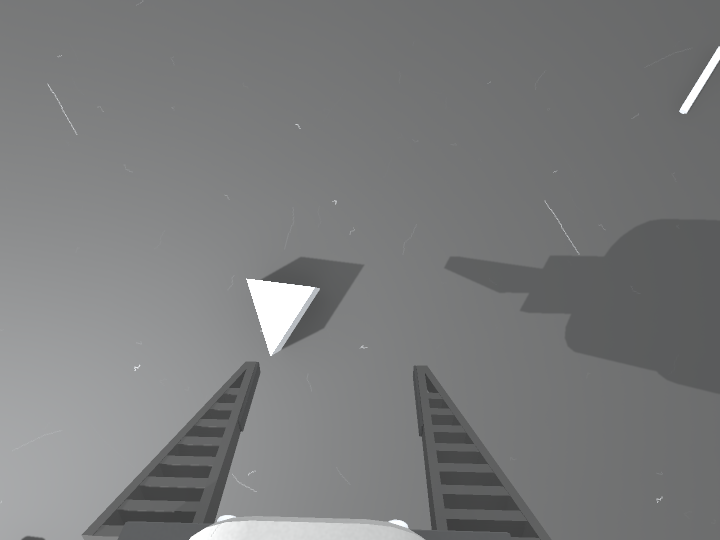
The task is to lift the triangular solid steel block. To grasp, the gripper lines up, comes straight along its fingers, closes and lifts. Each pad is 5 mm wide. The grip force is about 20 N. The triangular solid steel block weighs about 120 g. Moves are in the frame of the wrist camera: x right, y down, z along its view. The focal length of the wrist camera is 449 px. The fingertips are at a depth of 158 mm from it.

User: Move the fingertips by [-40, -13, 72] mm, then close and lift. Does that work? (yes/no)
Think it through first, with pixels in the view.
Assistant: Open fingertips: [212, 311] and [317, 314]
Their height above the table: 16 mm
Way in: clear.
The fingers overlap it by 14 mm from their tips.
Width at the pads: 20 mm
Once gripped, the pads press on it about 25° from head-on.
Weight: about 120 g
Center of mass: [282, 306]
The pads can hold that.
Answer: yes
